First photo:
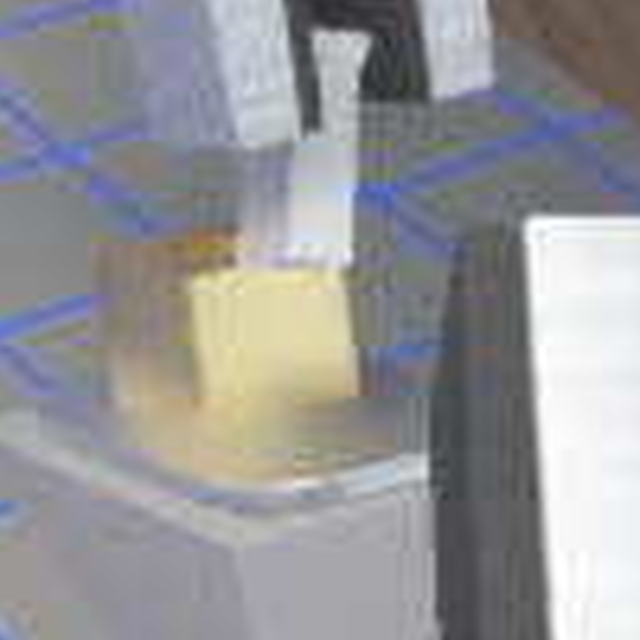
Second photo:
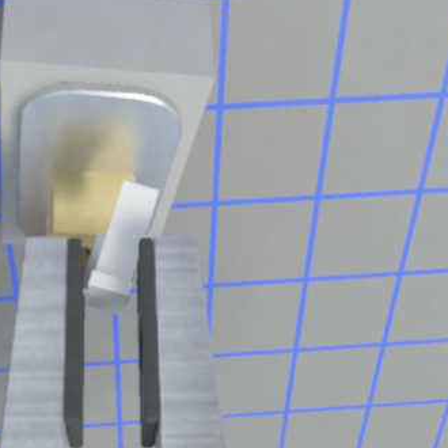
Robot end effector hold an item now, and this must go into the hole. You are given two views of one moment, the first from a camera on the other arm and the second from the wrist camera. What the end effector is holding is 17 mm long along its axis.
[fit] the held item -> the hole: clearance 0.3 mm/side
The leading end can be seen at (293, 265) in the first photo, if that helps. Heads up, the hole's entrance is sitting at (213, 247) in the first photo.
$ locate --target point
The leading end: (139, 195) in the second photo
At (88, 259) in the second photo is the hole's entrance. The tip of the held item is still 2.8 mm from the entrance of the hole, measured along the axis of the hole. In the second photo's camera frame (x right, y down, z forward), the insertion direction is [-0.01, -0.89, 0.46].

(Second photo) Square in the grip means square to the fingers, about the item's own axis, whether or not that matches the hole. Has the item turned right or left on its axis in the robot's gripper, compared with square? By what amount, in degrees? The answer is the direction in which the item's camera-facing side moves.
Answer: Right, 4°

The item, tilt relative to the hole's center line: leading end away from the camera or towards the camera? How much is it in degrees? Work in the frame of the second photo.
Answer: Towards, 7°

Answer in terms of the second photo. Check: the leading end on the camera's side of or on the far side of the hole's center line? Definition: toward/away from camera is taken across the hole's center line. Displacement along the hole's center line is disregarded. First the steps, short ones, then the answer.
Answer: The second photo: leading end at (139, 195), hole at (88, 259)
The first photo: leading end at (293, 265), hole at (213, 247)
Let g be the gap along the axis, d the offset away from the second photo's camera, and s the offset to the right in the second photo
s ≈ 8.0 mm
In the second photo it looks -9.2 mm out along the axis: 0.88 g + 0.48 d - 0.02 s = -9.2
In the first photo it looks 5.5 mm across the axis (right is positive): -0.51 d - 0.86 s = 5.5
Solving: g = 3.0 mm, d = -24.3 mm
=> Camera's side

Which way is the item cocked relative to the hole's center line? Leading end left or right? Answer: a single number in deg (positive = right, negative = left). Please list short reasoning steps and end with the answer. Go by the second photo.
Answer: Leading end at (139, 195)
10 mm back along its center line: (120, 258)
If it were straight, that would be at (141, 257)
The difference has a component of 20.9 px left
At about 7.22 px/mm, that's 20.9 / 7.22 = 2.9 mm
Its back end leans asin(2.9 / 10) = 17° that way, so its leading end points right
=> 17

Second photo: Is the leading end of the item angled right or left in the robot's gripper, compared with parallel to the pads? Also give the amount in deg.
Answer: Right, 17°
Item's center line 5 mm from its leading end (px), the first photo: (296, 196)
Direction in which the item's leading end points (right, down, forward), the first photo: [-0.03, 1.00, -0.02]
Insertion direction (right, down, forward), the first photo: [0.15, 0.96, 0.24]
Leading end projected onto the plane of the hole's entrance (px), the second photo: (138, 179)
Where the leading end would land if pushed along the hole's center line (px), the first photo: (299, 303)

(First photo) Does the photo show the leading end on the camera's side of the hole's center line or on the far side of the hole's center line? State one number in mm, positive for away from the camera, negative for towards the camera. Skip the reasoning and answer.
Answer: -24.9

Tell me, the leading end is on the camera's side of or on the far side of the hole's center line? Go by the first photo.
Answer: Camera's side
